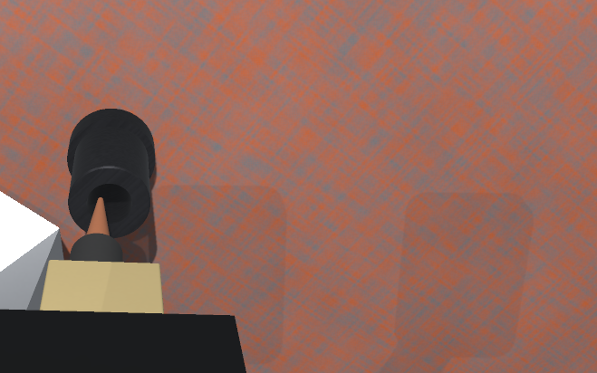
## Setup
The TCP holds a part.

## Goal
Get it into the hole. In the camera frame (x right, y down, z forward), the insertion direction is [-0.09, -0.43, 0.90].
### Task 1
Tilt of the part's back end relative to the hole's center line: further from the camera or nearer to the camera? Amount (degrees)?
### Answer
0°
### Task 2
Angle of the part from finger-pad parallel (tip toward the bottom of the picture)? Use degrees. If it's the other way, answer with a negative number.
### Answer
0
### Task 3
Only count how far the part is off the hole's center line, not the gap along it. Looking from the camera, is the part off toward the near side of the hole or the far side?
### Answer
Near side
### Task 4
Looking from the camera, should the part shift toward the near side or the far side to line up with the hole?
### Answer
Far side
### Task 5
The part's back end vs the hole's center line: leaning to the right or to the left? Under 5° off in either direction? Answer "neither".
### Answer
neither
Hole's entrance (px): [109, 203]
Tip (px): [100, 199]
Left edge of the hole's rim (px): [86, 202]
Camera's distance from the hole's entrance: 19.1 cm
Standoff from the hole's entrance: 1.0 mm
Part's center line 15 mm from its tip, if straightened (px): [98, 230]
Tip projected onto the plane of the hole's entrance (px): [100, 198]
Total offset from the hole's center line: 2.7 mm
